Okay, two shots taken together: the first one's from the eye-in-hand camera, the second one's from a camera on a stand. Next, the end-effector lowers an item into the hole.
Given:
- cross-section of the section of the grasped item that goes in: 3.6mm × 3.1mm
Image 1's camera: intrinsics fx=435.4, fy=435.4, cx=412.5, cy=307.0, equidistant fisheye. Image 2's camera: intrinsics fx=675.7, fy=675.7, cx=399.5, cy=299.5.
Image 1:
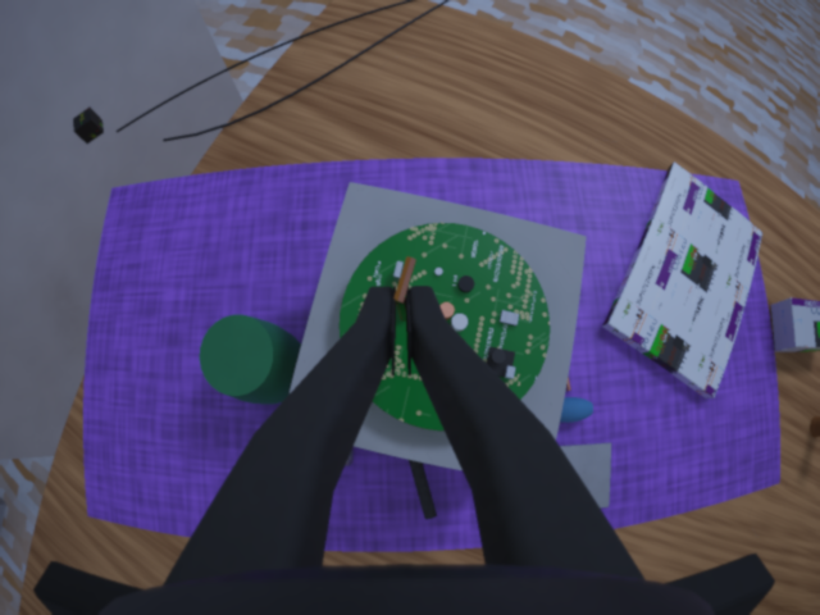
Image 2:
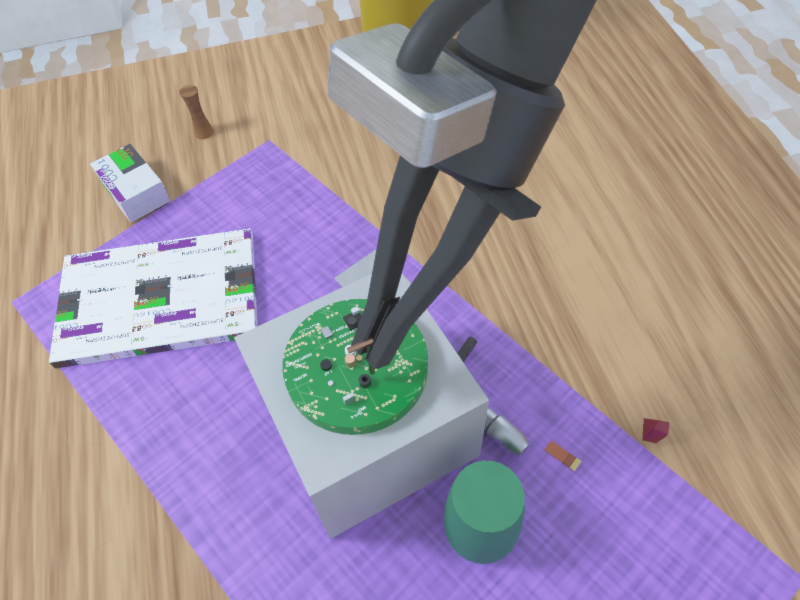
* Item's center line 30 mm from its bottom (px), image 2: x=370, y=347
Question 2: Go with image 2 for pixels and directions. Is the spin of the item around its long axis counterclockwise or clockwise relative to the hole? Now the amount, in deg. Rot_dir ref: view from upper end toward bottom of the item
Unclear from this view: somewhere between 10.0° clockwise and 24.0° counterclockwise. I'd look again from closer, or from another side.
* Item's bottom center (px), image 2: x=372, y=372
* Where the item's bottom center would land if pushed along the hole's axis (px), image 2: x=372, y=374
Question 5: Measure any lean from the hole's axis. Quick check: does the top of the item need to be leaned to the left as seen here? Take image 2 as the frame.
Yes.
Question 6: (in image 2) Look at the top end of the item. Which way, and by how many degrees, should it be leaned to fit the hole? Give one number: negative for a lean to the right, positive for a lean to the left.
+1.7°
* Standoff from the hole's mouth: 2.3 mm
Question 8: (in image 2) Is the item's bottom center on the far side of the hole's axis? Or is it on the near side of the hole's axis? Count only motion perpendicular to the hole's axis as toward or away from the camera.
Far side
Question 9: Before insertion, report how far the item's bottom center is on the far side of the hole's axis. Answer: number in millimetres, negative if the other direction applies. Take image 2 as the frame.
2.1
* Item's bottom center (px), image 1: x=404, y=317
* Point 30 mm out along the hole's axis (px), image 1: x=406, y=285
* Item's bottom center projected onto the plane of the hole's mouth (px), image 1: x=404, y=318
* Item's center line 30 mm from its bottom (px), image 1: x=400, y=301
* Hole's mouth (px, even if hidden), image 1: x=406, y=305
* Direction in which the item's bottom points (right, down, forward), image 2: [0.01, 0.54, 0.84]
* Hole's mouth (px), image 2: x=364, y=378
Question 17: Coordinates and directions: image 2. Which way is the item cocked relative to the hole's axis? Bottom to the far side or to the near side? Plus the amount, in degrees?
Far side, 0.9°
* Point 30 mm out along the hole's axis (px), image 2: x=360, y=354
